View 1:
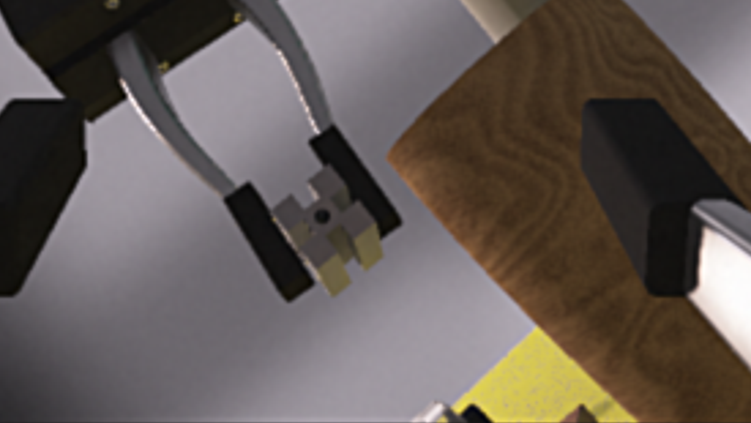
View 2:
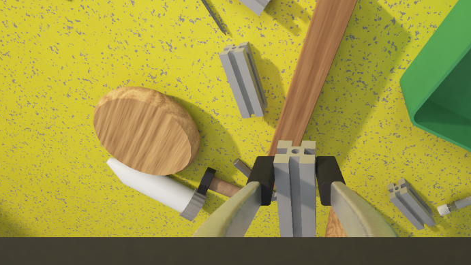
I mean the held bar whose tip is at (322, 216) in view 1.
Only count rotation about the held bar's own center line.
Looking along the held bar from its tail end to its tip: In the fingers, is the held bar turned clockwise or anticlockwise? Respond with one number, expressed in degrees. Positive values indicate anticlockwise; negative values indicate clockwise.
-4.8
